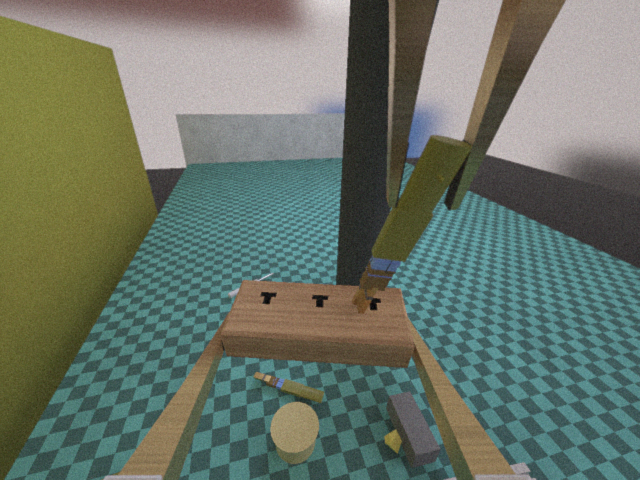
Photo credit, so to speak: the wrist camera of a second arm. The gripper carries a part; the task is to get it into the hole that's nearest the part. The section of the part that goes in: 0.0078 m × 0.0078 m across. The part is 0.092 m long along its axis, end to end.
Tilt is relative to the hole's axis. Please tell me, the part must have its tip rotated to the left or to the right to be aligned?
To the right.
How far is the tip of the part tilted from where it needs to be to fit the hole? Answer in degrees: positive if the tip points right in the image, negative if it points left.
-14°
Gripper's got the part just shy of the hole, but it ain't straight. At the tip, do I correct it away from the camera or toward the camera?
Toward
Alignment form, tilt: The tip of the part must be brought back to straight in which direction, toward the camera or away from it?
The tip must be brought back 3° toward the camera.
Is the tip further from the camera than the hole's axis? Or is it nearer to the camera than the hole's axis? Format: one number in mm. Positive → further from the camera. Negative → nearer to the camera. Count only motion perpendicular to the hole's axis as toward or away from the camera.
-6
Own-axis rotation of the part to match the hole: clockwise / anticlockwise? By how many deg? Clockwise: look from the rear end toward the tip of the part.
7° clockwise
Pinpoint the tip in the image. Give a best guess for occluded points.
[359, 307]
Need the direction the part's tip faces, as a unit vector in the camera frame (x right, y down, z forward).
[-0.23, 0.73, 0.65]
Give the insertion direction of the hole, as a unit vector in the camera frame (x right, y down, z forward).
[-0.01, 0.82, 0.58]
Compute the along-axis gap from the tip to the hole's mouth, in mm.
2
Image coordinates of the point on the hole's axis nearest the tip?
[373, 301]
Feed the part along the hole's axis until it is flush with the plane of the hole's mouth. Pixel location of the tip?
[359, 310]
